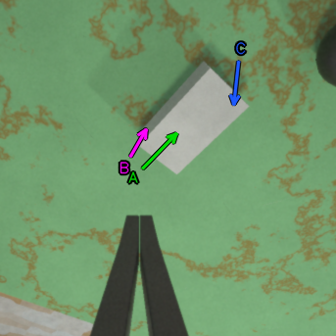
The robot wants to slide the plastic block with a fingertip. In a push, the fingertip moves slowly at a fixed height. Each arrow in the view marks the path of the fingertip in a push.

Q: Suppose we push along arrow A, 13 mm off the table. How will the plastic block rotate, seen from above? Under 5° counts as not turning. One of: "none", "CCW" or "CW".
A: none
